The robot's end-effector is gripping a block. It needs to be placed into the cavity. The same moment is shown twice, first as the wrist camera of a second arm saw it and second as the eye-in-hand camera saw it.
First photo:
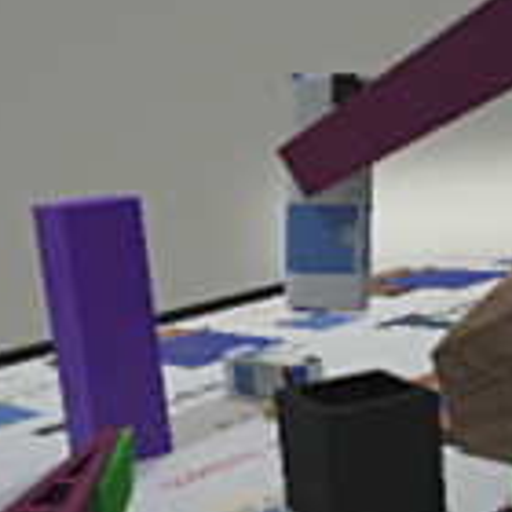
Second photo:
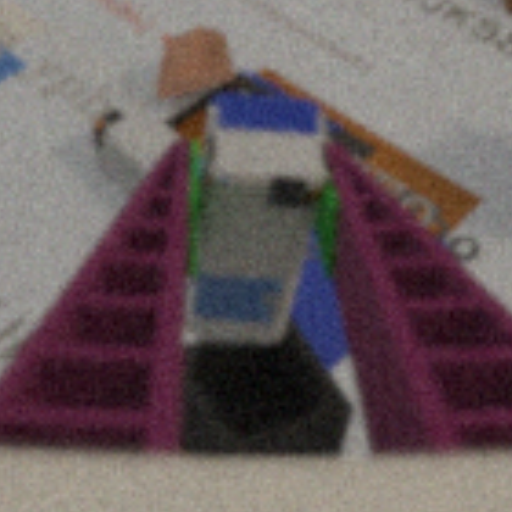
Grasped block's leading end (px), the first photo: (328, 307)
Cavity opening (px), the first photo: (353, 389)
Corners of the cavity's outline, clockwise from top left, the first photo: (288, 388), (375, 371), (421, 390), (328, 410)
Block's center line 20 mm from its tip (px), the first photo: (330, 200)
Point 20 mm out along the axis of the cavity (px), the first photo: (344, 290)
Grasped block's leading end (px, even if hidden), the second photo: (234, 302)
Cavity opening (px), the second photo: (258, 379)
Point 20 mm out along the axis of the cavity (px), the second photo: (268, 311)
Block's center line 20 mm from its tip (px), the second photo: (249, 232)
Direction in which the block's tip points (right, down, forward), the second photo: [-0.09, 0.69, 0.72]
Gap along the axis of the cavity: 17.9 mm
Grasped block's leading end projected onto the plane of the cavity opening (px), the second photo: (228, 364)
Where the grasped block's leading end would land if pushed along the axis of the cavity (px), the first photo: (337, 397)

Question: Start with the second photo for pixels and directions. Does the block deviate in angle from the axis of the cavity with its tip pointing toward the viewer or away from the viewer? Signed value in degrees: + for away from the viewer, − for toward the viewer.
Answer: 5

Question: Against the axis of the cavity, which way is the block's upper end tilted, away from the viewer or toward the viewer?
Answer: Toward

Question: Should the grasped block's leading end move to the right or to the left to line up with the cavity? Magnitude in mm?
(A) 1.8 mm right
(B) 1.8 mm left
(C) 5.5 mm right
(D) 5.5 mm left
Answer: C

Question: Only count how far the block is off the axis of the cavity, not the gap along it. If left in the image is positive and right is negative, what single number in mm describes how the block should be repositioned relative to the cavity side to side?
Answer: -5.5 mm

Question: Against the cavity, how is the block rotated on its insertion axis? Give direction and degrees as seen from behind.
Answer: Clockwise 27°

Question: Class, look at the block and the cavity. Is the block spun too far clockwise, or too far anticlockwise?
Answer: clockwise

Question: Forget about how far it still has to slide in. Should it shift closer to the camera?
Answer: Yes

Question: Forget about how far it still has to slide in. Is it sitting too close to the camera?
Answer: No

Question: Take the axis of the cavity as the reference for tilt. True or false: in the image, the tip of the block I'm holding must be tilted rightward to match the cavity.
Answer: True
